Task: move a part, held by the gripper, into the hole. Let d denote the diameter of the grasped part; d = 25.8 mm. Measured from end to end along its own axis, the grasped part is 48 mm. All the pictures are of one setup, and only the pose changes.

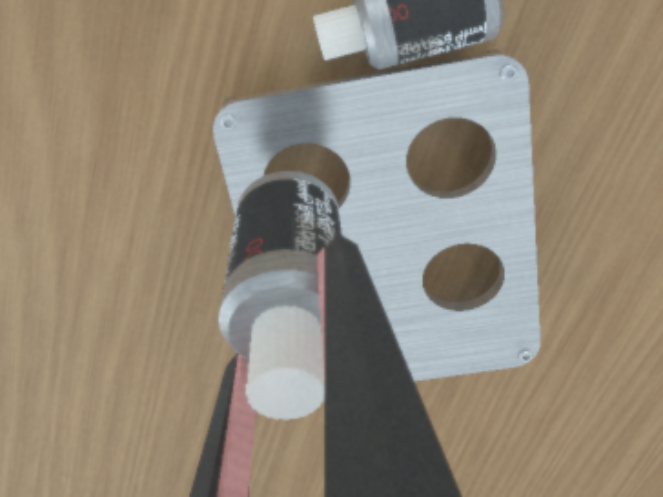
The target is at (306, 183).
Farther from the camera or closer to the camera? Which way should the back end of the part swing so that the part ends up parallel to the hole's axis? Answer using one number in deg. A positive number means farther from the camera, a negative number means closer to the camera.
-5
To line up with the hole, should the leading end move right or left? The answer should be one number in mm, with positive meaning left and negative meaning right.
-5.1
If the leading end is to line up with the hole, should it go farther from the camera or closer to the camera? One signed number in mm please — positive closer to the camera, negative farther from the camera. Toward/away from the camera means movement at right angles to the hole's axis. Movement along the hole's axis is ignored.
-5.0

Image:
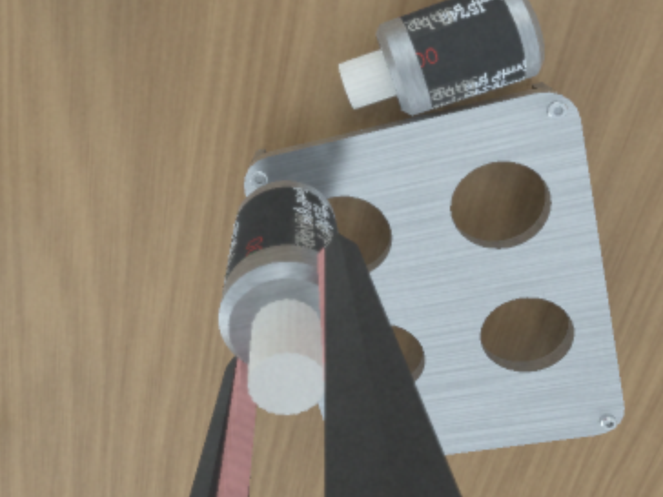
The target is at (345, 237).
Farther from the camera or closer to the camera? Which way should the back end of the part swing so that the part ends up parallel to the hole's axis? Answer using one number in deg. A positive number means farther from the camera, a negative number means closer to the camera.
0
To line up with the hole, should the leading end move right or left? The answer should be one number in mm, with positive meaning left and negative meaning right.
-16.6
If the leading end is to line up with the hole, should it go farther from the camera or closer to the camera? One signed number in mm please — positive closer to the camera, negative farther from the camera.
-10.7

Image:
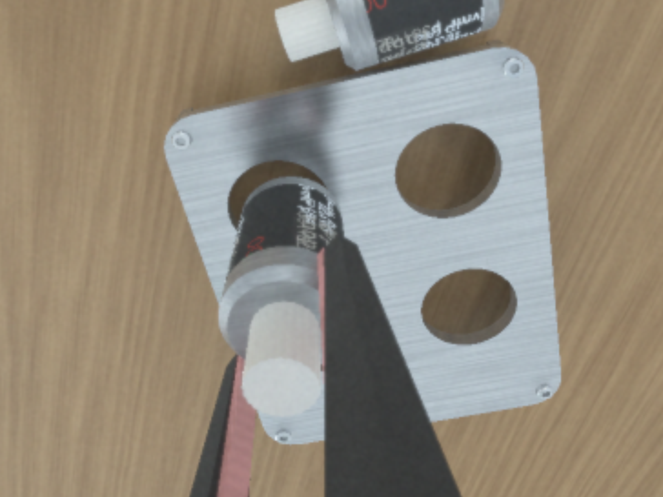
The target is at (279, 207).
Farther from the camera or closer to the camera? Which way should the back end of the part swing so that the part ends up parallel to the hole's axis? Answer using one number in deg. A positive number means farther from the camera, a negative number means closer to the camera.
0
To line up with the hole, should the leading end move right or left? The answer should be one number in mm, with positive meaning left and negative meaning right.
+3.5
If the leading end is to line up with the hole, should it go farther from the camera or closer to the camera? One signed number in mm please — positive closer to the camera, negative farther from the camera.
+2.3
